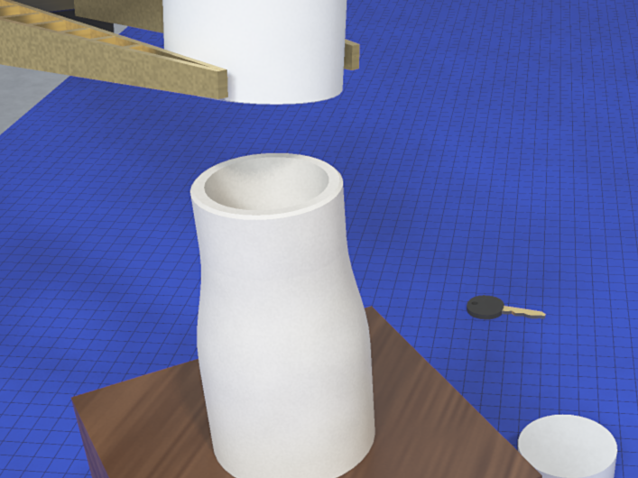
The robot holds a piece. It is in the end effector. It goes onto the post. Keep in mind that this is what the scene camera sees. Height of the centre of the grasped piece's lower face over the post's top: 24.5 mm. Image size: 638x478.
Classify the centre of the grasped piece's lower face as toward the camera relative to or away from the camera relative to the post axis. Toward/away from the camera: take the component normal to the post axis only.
away
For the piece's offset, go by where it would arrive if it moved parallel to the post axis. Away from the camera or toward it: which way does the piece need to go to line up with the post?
toward
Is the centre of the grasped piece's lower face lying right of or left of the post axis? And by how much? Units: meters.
left, 0.0002 m
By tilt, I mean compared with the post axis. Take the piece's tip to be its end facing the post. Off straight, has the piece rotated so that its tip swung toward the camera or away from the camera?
Toward the camera
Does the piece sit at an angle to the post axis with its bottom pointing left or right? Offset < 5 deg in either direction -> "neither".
left
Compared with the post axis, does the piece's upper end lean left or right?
right
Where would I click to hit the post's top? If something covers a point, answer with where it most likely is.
[267, 182]
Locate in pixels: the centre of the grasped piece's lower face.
[255, 83]
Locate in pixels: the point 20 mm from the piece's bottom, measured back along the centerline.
[256, 6]
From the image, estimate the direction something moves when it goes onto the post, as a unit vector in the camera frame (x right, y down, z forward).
[0.00, 0.83, 0.56]
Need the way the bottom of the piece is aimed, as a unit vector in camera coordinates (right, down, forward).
[-0.09, 0.89, 0.44]
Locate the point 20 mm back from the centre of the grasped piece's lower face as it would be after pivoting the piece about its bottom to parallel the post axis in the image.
[246, 8]
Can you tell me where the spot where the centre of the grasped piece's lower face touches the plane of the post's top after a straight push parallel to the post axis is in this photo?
[264, 167]
